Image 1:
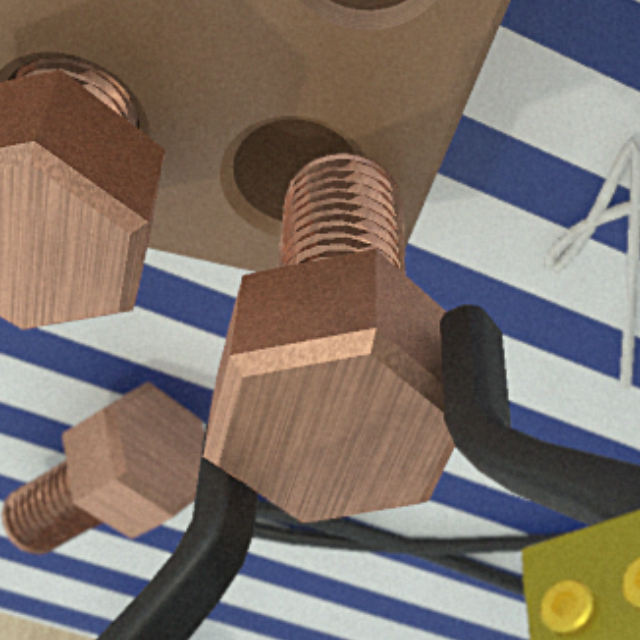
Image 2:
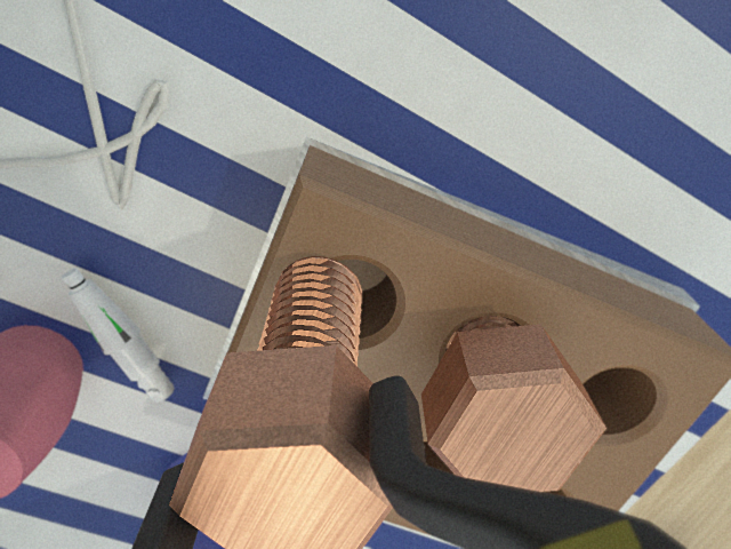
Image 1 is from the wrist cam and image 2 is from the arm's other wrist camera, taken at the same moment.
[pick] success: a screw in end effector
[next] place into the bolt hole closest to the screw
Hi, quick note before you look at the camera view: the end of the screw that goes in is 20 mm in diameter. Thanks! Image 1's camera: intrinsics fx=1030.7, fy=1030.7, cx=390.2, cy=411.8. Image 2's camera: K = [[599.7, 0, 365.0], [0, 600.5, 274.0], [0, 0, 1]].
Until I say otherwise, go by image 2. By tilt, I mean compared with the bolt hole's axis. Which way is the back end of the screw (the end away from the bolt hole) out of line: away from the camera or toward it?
Away from the camera
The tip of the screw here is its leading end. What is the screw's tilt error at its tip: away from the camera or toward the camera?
The tip is off by 7° toward the camera.
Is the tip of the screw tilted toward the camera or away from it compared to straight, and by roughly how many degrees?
Toward the camera, 7°
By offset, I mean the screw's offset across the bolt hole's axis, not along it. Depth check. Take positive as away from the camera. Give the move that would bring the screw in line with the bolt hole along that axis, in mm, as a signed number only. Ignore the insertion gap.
+3
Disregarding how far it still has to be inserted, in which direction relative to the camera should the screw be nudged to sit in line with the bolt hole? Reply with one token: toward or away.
away
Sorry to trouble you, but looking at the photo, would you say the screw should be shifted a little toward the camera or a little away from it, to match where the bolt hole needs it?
away
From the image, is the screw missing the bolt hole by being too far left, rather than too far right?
Yes
